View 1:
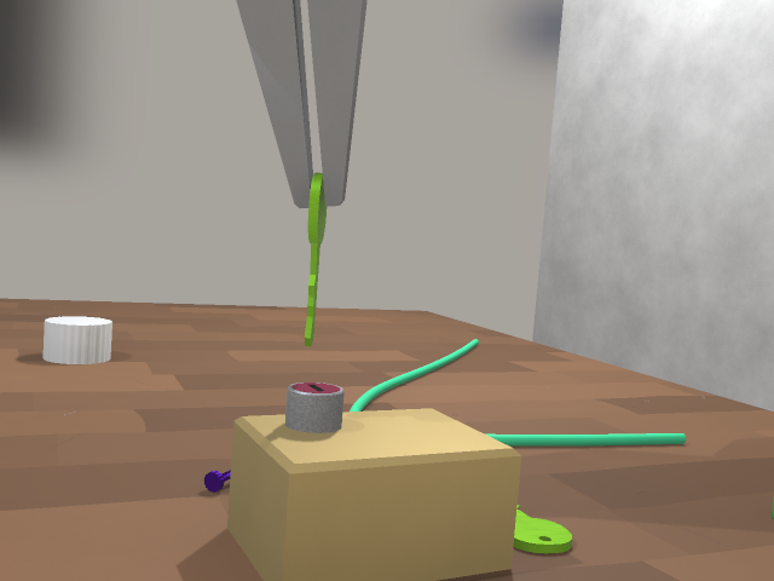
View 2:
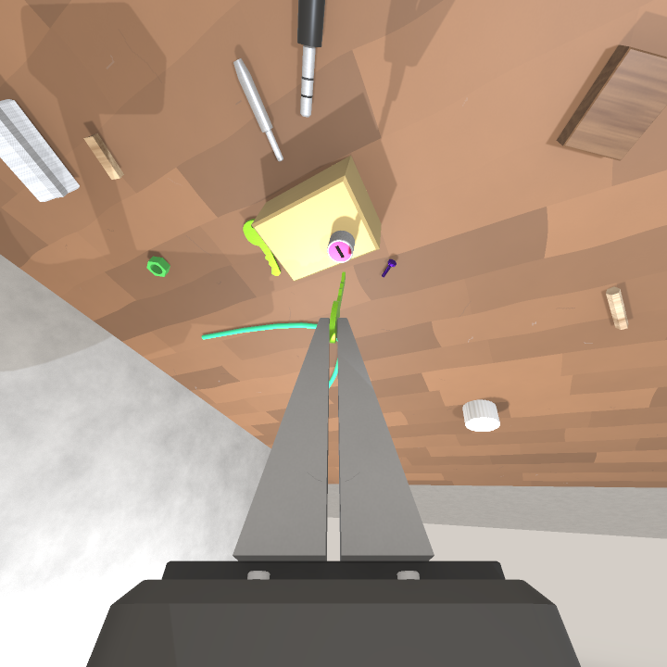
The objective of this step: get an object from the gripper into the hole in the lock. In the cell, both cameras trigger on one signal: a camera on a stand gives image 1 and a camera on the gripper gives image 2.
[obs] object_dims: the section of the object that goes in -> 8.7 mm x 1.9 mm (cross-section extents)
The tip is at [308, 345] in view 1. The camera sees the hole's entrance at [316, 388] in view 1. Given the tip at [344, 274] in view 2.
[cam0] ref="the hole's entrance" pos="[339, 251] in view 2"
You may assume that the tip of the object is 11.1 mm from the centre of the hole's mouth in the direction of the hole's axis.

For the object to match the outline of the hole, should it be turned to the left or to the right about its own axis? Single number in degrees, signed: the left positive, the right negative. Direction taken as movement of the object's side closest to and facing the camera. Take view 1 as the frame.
-29

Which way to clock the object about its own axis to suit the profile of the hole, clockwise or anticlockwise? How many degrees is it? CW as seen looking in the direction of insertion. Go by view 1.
Anticlockwise, 29°

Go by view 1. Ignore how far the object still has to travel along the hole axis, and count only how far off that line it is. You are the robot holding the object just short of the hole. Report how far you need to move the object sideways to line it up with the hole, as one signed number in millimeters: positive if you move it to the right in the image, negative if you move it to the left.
+3.2 mm

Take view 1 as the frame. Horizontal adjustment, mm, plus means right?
3.2 mm

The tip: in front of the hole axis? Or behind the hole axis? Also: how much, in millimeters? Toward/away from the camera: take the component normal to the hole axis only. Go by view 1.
Behind, 9.4 mm

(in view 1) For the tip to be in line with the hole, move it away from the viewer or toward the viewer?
Toward
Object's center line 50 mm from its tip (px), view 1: [319, 183]
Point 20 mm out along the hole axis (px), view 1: [320, 321]
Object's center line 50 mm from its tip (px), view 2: [332, 332]
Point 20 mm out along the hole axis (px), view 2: [335, 270]
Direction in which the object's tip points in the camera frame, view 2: [0.14, -0.73, 0.66]
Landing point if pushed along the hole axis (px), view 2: [346, 264]
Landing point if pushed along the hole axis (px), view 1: [306, 380]
